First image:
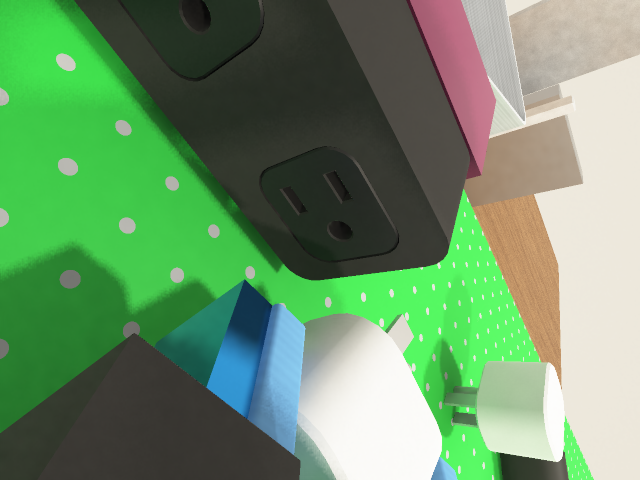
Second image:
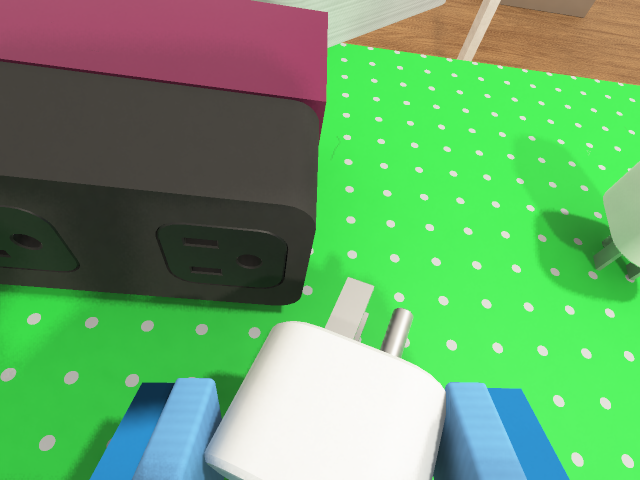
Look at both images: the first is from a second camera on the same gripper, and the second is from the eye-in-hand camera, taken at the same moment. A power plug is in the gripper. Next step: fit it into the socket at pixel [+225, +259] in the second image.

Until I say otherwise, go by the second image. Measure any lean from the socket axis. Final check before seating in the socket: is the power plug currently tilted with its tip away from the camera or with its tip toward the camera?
It is tilted with its tip 2° away from the camera.
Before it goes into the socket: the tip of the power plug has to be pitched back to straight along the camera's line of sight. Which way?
Toward the lens
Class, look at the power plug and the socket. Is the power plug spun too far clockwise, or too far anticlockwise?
anticlockwise
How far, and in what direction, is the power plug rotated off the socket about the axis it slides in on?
9 degrees counterclockwise
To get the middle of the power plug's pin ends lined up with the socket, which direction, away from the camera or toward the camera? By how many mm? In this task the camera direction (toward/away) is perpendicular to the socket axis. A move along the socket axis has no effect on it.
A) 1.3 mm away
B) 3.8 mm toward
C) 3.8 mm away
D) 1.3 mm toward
D
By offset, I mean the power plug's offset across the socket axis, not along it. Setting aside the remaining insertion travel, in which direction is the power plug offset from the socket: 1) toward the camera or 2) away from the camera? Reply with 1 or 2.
2
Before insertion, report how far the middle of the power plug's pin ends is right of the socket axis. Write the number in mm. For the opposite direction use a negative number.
37.6
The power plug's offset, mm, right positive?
37.6 mm
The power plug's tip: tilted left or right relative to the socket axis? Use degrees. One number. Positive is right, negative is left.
22
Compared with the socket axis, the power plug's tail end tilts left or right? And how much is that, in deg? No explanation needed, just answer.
left, 22 degrees
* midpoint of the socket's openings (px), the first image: (327, 212)
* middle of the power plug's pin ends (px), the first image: (393, 347)
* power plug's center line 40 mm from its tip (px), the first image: (303, 474)
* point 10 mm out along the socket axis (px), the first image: (309, 242)
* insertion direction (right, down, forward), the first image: [0.38, -0.67, 0.64]
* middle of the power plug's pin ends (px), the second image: (379, 303)
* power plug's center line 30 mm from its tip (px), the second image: (332, 430)
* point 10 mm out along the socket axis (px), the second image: (217, 296)
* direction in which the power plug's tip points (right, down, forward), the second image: [0.39, -0.72, 0.58]
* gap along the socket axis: 9.2 mm
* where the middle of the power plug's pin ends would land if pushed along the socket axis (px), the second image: (377, 270)
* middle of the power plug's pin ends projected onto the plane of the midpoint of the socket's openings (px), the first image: (402, 318)
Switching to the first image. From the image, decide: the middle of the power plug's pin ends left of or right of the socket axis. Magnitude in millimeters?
right, 26.8 mm
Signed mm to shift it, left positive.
26.8 mm
